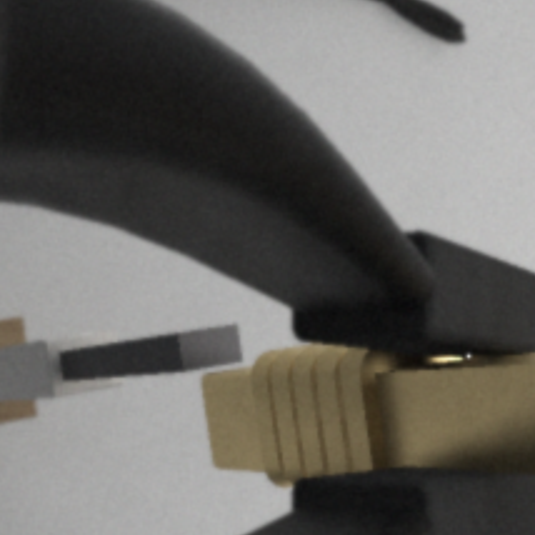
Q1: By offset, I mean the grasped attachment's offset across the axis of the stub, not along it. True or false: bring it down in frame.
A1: False
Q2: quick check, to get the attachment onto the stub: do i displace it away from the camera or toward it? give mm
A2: toward the camera, 4.3 mm
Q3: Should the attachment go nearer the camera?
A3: Yes
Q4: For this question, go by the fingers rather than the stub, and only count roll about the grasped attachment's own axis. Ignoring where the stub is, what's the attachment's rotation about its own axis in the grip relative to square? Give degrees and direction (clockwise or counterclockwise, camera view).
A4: 9° counterclockwise
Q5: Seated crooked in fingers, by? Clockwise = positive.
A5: -9°
